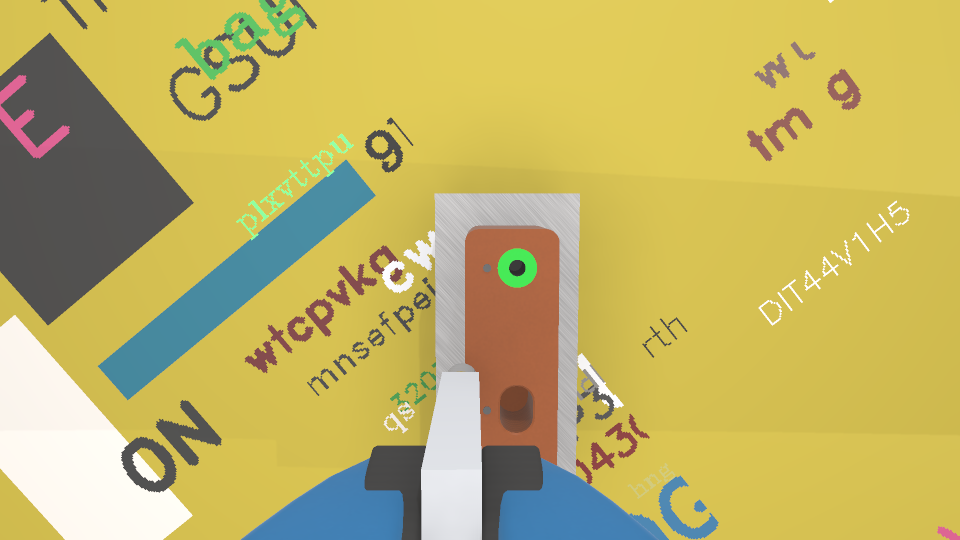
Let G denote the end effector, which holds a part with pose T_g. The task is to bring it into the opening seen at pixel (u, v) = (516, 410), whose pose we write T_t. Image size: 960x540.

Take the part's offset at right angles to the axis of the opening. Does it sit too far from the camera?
No.
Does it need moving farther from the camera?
Yes.
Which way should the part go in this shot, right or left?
It should go right.
